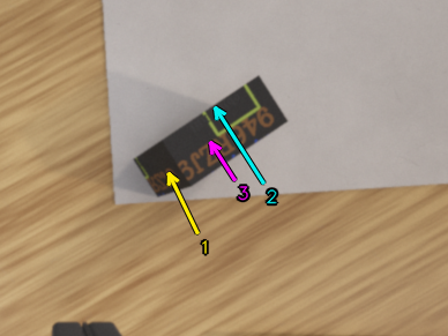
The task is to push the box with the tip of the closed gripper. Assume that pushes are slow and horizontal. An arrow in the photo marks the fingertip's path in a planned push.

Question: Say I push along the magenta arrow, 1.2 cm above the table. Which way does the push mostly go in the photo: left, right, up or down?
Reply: up

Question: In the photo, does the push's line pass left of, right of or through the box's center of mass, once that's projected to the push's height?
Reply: Right of it

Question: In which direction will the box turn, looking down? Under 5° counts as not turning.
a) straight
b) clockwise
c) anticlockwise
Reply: c
